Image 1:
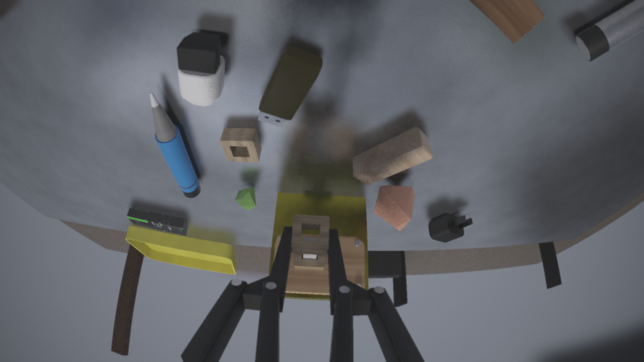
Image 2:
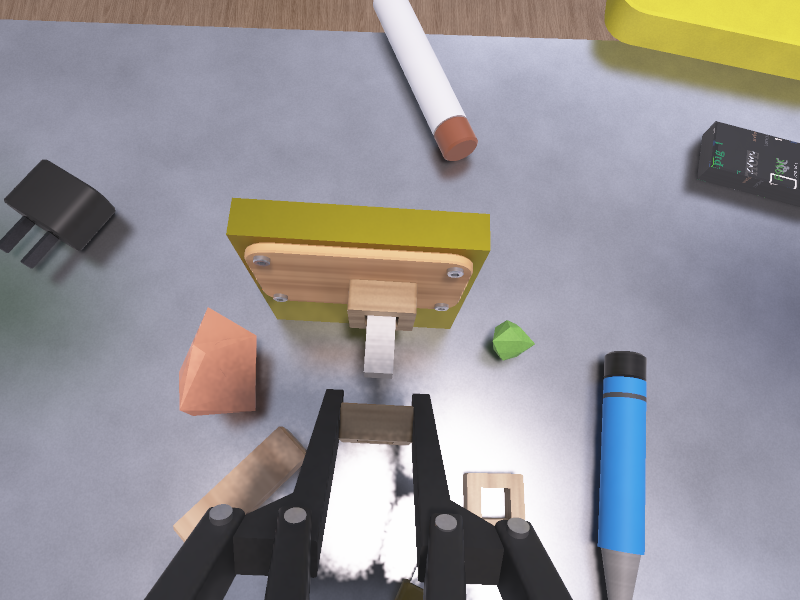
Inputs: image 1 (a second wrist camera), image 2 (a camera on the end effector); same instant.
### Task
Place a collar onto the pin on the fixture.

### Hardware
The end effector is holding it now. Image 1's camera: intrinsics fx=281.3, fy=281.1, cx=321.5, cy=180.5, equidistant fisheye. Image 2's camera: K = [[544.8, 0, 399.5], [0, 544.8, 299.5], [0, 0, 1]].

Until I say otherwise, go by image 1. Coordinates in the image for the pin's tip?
(310, 244)
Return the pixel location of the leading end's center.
(310, 237)
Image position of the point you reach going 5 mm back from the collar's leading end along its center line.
(310, 235)
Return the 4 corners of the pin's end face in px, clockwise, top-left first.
(303, 237), (317, 238), (317, 251), (303, 250)
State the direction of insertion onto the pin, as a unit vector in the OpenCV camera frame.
[-0.06, 0.51, 0.86]
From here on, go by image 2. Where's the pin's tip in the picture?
(378, 375)
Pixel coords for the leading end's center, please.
(377, 408)
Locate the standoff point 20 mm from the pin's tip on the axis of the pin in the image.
(374, 442)
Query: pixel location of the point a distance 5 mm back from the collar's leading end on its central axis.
(376, 425)
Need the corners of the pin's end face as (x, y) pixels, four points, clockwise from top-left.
(363, 372), (393, 373), (392, 378), (364, 377)
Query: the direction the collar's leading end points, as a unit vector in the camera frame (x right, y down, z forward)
[0.05, -0.95, 0.31]
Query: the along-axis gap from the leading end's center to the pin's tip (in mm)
9.9 mm
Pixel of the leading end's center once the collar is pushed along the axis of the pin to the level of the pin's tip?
(379, 376)
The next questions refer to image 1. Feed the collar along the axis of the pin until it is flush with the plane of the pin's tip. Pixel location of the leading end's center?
(310, 242)
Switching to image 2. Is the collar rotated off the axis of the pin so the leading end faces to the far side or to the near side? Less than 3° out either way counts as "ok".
ok
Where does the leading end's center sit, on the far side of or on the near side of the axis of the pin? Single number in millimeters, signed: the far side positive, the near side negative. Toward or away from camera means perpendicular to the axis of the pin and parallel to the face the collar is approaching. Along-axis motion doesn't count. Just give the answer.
+0.9
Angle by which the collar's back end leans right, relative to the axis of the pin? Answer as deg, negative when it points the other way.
0
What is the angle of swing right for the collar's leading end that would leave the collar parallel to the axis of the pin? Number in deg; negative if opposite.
0
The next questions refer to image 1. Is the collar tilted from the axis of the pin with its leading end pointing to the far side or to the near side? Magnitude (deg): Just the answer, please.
0°
